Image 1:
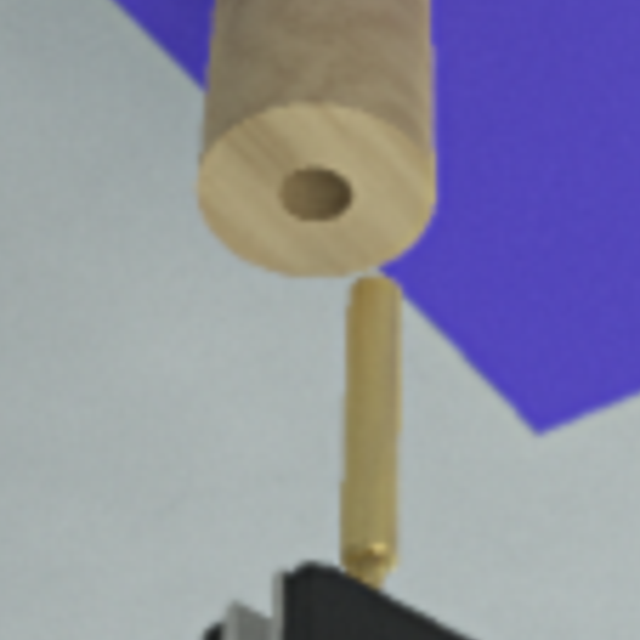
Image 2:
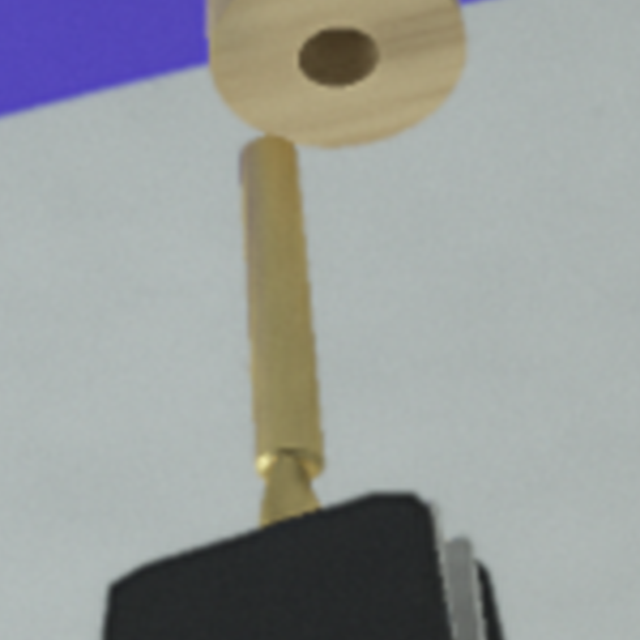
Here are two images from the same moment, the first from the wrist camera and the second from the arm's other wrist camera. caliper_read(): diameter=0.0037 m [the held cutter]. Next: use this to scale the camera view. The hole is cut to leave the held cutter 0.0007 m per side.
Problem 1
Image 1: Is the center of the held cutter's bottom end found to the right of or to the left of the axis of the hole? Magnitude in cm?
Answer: Right, 0.4 cm
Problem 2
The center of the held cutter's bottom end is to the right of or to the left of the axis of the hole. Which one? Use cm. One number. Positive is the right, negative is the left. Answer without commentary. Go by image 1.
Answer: +0.4
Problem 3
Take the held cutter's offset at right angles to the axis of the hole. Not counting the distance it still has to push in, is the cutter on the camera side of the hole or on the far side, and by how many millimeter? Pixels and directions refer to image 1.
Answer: On the far side, 4 mm.
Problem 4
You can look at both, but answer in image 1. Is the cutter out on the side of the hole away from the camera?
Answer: Yes
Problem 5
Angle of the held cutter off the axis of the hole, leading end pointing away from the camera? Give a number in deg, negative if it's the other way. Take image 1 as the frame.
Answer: 0
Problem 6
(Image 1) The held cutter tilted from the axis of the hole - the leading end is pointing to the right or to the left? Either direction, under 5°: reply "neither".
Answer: neither
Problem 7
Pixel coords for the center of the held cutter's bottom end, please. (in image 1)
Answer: (374, 290)
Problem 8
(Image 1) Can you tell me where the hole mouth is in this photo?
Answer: (315, 195)
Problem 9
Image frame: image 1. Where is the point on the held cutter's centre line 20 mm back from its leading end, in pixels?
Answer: (369, 522)
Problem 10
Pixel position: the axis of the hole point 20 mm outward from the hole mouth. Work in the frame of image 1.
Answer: (308, 414)
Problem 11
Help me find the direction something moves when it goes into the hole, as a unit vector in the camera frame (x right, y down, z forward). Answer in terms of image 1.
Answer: [0.01, -0.84, 0.54]
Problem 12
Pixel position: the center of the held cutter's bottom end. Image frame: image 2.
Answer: (268, 152)
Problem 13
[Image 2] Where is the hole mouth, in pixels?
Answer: (338, 57)
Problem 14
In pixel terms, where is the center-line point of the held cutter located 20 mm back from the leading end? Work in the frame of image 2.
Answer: (287, 420)
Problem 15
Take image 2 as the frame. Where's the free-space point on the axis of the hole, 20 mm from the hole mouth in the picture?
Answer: (368, 306)
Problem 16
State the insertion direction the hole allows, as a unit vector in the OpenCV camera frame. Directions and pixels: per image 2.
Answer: [0.00, -0.81, 0.58]
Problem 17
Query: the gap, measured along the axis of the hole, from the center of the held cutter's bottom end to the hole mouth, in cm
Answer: 0.6 cm
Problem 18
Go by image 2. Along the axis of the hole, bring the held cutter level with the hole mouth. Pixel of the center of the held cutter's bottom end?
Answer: (263, 90)
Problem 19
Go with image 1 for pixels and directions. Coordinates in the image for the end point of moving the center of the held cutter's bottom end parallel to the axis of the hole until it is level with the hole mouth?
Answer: (374, 233)
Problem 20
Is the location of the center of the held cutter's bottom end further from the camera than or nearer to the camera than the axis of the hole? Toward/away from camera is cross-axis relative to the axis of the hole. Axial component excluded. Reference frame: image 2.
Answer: Further
